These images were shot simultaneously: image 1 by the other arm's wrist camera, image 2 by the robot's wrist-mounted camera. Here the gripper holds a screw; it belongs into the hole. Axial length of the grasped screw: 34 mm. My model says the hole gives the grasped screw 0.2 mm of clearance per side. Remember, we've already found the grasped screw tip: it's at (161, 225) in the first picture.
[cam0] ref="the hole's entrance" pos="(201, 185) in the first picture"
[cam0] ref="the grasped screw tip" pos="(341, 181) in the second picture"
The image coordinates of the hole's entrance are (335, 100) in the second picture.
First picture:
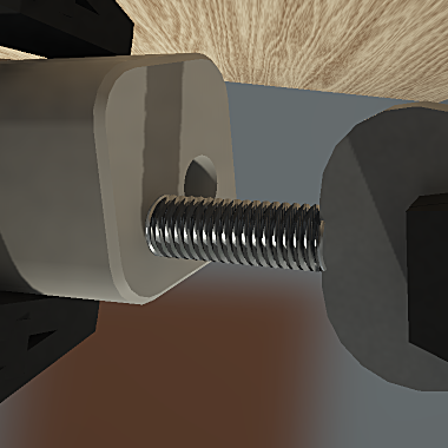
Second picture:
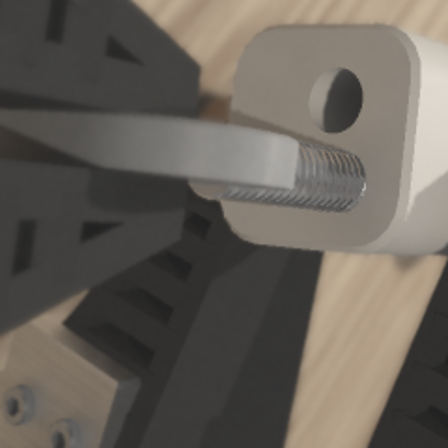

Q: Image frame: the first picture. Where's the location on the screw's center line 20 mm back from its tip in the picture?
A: (364, 241)
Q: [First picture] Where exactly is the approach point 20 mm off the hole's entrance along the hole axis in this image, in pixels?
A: (384, 191)
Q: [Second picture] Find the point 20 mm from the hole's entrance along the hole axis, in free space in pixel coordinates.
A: (175, 65)
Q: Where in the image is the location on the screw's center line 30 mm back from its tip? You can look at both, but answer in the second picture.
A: (79, 141)
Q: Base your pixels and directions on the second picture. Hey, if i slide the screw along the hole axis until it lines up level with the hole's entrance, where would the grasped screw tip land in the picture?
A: (343, 182)
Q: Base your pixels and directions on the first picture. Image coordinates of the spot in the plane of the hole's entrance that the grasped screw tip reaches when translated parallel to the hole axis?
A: (159, 225)
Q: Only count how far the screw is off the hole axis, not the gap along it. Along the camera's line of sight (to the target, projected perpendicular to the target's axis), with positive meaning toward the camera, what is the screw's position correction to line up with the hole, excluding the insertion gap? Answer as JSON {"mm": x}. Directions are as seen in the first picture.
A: {"mm": -6.7}
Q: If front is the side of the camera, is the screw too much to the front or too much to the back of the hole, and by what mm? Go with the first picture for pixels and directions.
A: Too much to the front, 6.7 mm.
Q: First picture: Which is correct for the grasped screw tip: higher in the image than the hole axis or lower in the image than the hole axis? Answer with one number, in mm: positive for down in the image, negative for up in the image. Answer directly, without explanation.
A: 4.1
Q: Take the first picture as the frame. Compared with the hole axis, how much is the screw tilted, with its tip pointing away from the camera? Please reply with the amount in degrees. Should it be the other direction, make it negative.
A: -2
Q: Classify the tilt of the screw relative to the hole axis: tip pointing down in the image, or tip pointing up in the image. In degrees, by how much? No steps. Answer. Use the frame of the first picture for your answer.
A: up, 1°
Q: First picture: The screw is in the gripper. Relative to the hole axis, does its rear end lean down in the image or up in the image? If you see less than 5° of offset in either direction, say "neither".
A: neither
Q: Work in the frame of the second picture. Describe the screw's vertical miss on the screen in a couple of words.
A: Too far down
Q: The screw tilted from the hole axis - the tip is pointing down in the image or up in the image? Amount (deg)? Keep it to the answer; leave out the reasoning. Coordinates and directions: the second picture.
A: down, 1°
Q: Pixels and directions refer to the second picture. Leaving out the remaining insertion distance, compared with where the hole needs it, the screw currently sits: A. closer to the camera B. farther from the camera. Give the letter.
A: A
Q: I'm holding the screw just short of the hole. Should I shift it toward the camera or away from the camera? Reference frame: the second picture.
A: I should shift it away from the camera.
